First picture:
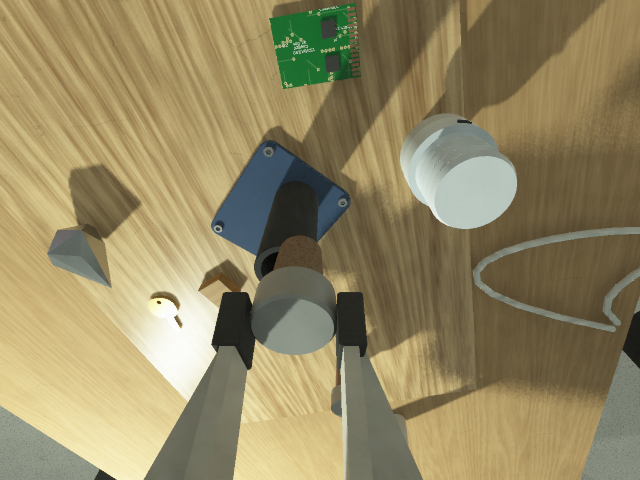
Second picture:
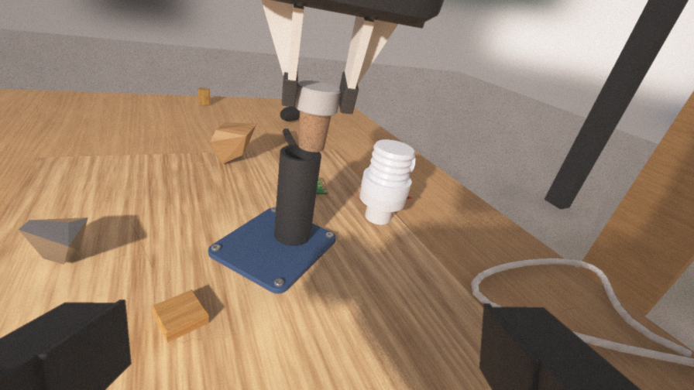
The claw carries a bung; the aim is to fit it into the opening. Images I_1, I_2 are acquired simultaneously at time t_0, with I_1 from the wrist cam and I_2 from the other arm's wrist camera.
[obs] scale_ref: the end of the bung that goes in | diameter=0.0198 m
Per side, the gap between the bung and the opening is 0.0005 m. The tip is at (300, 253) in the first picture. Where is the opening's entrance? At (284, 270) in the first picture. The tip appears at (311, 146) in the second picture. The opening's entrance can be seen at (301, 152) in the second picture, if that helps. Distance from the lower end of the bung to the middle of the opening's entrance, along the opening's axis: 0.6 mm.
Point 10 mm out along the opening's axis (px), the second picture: (302, 138)
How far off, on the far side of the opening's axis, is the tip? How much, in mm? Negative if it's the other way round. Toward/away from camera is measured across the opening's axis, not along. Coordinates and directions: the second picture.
10.6
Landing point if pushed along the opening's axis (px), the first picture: (300, 252)
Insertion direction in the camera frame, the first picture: [0.01, -0.56, 0.83]
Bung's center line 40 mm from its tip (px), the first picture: (292, 327)
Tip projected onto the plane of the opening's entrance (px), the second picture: (311, 147)
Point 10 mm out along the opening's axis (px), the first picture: (282, 286)
